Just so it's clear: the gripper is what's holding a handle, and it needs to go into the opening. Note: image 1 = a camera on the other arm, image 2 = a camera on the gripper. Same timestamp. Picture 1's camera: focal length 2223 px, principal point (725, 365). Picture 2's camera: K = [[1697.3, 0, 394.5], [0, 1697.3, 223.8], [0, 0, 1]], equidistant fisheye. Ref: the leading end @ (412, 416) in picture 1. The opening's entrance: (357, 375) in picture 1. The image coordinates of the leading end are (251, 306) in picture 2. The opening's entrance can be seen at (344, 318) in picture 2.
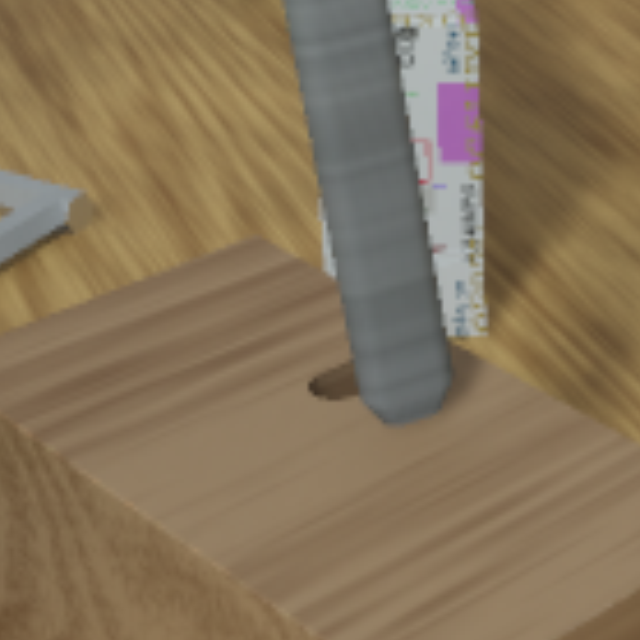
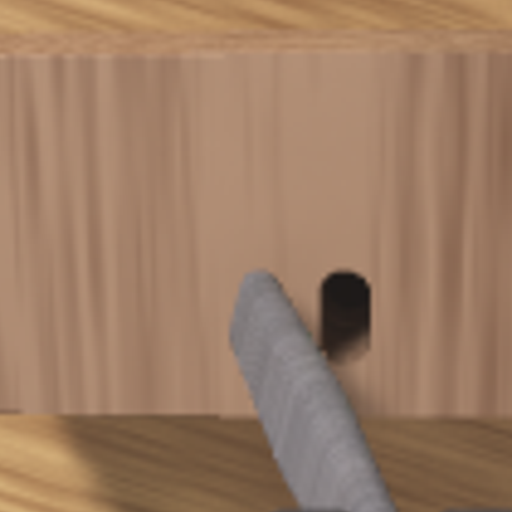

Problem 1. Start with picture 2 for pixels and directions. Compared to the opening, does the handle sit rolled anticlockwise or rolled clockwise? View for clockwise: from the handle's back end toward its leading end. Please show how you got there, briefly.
Across its leading end, its midline runs from (239, 303) to (263, 308)
Matched to the opening, that would run from (239, 306) to (263, 305)
So it's rolled about 14° clockwise
Answer: Clockwise

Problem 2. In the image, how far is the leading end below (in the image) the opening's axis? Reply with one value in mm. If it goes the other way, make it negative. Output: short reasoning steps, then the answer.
Leading end at (251, 306), opening at (344, 318)
Gap along the axis ≈ 0.6 mm
Pushed straight in, it lands at (251, 305)
Its miss has a component of 12.5 px toward the top of the picture
Scale that way ≈ 6.93 px/mm
Offset = 12.5 / 6.93 = 1.8 mm
Answer: -1.8

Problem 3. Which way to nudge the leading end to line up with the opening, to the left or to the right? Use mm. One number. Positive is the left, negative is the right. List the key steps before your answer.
Leading end at (251, 306), opening at (344, 318)
Gap along the axis ≈ 0.6 mm
Pushed straight in, it lands at (251, 305)
Its miss has a component of 93.0 px to the left
Scale that way ≈ 7.12 px/mm
Offset = 93.0 / 7.12 = 13.1 mm
Answer: -13.1
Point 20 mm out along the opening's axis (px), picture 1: (349, 237)
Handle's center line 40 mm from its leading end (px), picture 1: (355, 108)
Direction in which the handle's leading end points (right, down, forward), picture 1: [0.11, 0.91, 0.40]
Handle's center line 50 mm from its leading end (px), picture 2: (299, 405)
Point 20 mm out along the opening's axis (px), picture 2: (340, 355)
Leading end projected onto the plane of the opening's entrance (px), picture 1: (413, 420)

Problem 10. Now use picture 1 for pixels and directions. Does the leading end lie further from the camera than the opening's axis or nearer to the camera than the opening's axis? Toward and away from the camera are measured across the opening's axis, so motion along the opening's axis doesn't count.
Nearer

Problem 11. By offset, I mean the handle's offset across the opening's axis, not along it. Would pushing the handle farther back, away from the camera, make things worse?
No

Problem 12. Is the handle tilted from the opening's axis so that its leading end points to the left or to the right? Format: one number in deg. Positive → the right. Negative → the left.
7

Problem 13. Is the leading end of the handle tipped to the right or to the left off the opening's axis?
Right
